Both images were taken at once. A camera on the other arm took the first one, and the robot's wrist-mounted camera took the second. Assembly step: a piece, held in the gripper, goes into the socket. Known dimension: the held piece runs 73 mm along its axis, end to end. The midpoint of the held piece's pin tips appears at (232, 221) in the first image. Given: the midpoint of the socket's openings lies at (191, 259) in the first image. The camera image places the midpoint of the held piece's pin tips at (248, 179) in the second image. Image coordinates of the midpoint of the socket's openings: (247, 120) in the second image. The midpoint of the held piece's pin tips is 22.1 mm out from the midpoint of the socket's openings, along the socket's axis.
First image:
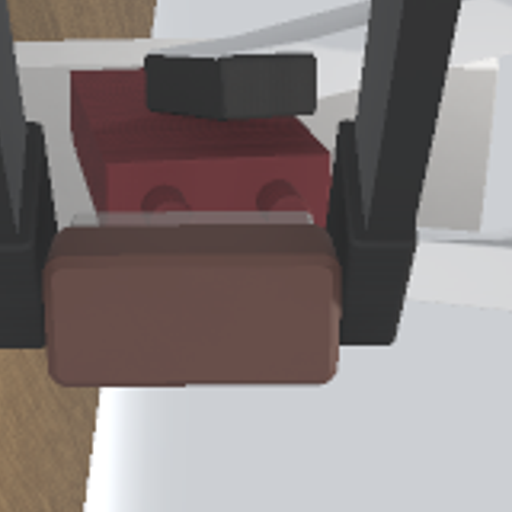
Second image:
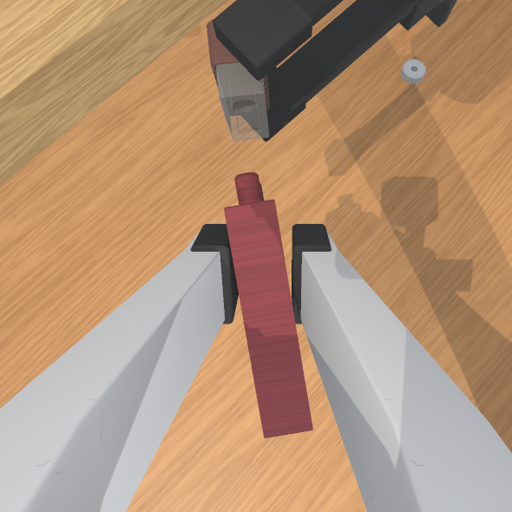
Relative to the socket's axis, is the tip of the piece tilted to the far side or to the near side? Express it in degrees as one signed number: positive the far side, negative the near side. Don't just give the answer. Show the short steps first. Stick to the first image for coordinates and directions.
Tip at (232, 221)
50 mm back along its center line: (177, 131)
If it were straight, that would be at (223, 143)
The difference has a component of 15.6 px to the near side
At about 5.3 px/mm, that's 15.6 / 5.3 = 2.9 mm
Its rear end leans asin(2.9 / 50) = 3° that way, so its tip points to the far side
Answer: 3
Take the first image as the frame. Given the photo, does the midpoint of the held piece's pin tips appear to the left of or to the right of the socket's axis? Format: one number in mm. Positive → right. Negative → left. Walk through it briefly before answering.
Tip at (232, 221), socket at (191, 259)
Gap along the axis ≈ 22.1 mm
Pushed straight in, it lands at (237, 268)
Its miss has a component of 44.7 px right
Scale that way ≈ 7.59 px/mm
Offset = 44.7 / 7.59 = 5.9 mm
Answer: 5.9
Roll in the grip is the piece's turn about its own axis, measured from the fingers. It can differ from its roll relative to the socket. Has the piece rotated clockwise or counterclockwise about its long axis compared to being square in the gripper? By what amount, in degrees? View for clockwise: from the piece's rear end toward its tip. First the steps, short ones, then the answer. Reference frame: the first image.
Across its tip, its midline runs from (149, 225) to (312, 217)
Square in the fingers, that would run from (149, 224) to (312, 217)
So it's rolled about 0°
Answer: 0°
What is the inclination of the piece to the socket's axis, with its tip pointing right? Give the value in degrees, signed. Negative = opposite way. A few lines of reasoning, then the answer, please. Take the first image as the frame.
Tip at (232, 221)
50 mm back along its center line: (177, 131)
If it were straight, that would be at (223, 143)
The difference has a component of 45.0 px left
At about 5.49 px/mm, that's 45.0 / 5.49 = 8.2 mm
Its rear end leans asin(8.2 / 50) = 9° that way, so its tip points right
Answer: 9
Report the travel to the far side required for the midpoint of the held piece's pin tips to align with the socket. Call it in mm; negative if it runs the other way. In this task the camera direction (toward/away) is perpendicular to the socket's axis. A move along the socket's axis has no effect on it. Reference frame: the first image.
-1.7
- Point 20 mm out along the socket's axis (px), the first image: (191, 216)
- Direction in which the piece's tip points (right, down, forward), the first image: [0.17, 0.49, -0.86]
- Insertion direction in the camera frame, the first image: [0.00, 0.45, -0.89]
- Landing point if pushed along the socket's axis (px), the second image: (240, 111)
